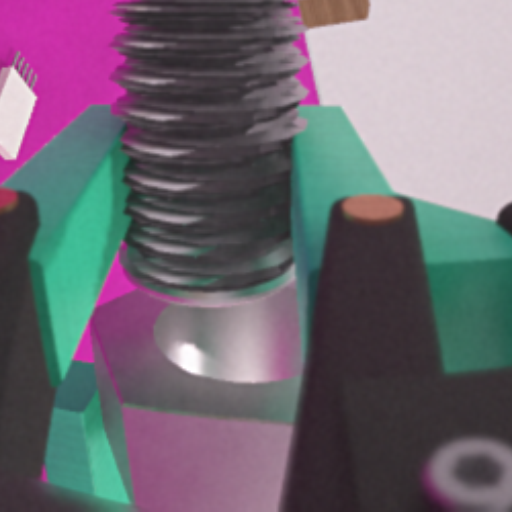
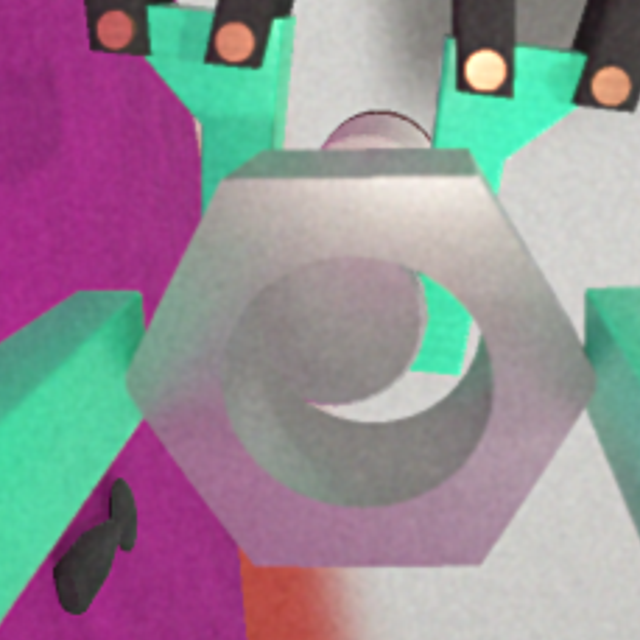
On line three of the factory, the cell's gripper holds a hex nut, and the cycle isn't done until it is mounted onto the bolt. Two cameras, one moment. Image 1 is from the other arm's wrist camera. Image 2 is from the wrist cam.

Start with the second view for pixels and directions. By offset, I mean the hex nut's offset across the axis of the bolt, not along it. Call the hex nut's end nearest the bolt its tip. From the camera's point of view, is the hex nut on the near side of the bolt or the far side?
The near side.
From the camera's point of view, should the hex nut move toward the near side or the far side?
Toward the far side.
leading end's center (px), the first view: (250, 327)
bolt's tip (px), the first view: (211, 265)
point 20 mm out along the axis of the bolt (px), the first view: (216, 389)
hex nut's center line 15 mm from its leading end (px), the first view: (251, 416)
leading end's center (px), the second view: (369, 320)
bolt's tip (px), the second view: (329, 319)
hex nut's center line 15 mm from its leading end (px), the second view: (360, 367)
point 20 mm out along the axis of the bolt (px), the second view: (309, 380)
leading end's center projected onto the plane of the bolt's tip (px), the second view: (373, 301)
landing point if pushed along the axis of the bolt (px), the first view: (250, 276)
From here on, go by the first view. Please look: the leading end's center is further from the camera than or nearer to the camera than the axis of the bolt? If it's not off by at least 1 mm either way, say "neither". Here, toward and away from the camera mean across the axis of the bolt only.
nearer
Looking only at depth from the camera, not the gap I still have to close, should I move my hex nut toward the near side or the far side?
Toward the far side.
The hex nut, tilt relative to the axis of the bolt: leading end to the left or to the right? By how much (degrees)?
0°
